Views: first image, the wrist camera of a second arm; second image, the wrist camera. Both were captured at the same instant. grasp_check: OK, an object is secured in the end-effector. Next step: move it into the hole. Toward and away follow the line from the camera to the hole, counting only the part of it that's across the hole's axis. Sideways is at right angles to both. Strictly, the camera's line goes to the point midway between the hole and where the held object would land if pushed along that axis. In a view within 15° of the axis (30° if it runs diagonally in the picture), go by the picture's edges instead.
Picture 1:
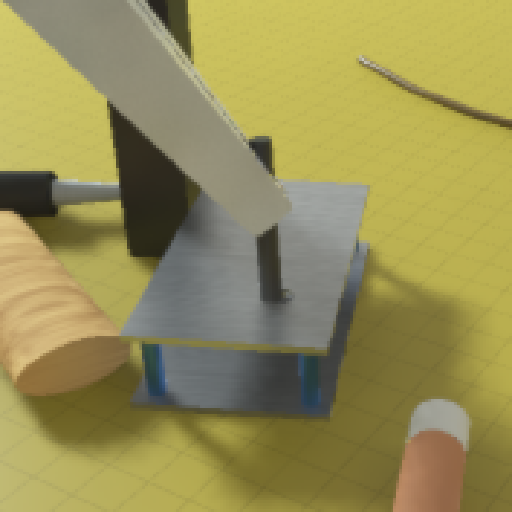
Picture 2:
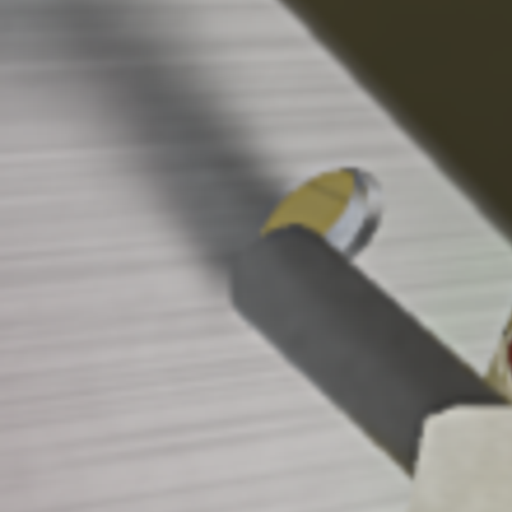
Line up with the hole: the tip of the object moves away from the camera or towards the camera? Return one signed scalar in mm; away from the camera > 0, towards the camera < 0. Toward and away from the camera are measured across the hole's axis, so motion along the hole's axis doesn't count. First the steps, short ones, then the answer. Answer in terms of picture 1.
Picture 1: leading end at (271, 298), hole at (281, 296)
Picture 2: leading end at (280, 275), hole at (321, 228)
Let g be the gap along the axis, d the offset away from picture 1's camera, and s the offset to the right in picture 1
s ≈ -2.5 mm
In picture 1 it looks -0.4 mm out along the axis: 0.85 g + 0.53 d = -0.4
In picture 2 it looks 0.4 mm out along the axis: 0.78 g - 0.5 d + 0.38 s = 0.4
Solving: g = 0.6 mm, d = -1.7 mm
Answer: 1.7
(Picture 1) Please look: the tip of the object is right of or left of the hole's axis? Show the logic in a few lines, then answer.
Leading end at (271, 298), hole at (281, 296)
Gap along the axis ≈ 0.6 mm
Pushed straight in, it lands at (271, 300)
Its miss has a component of 9.8 px left
Scale that way ≈ 3.89 px/mm
Offset = 9.8 / 3.89 = 2.5 mm
Answer: Left
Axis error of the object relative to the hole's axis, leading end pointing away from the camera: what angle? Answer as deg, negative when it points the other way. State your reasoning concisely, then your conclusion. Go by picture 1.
If it were straight, the object would be seen about 58° from end-on
It's seen about 67° from end-on
Its rear end leans 67 - 58 = 9° away from the camera, so its leading end points towards the camera
Answer: -9
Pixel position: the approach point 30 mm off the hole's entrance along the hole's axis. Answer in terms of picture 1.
(275, 192)
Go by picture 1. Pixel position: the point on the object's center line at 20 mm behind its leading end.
(266, 224)
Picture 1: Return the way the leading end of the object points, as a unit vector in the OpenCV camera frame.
[0.01, 0.92, 0.40]
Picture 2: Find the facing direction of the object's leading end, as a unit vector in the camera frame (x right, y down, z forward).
[-0.58, -0.48, 0.66]
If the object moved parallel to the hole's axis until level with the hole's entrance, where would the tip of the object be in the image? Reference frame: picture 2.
(273, 268)
